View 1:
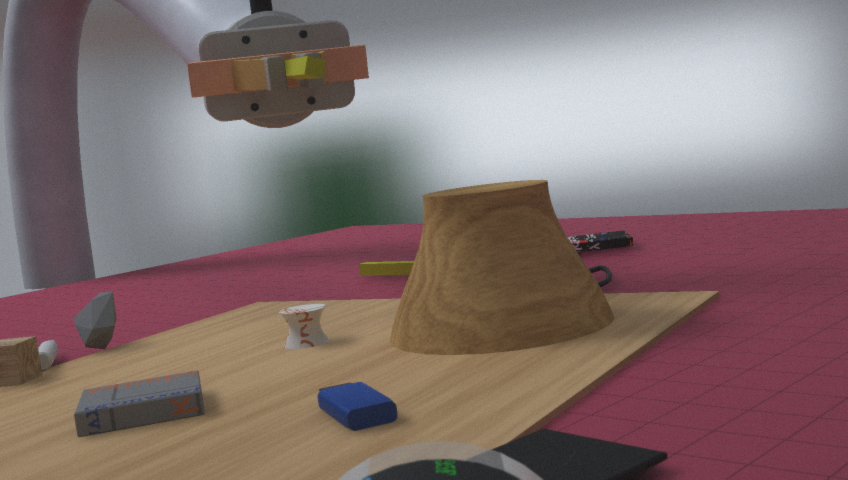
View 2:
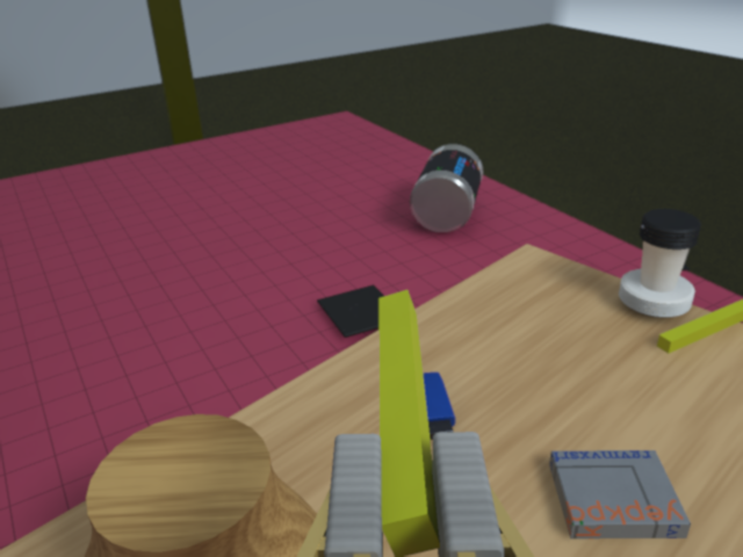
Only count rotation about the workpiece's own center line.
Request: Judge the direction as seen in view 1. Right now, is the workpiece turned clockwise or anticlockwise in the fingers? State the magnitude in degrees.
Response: 17° clockwise
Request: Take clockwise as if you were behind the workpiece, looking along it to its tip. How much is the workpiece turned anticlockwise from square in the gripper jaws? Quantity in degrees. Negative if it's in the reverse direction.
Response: 17
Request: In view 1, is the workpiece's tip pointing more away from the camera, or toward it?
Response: toward
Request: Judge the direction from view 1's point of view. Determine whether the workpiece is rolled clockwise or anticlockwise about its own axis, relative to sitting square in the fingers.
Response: clockwise
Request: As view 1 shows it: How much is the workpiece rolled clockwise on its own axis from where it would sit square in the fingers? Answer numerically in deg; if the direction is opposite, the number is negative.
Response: 17
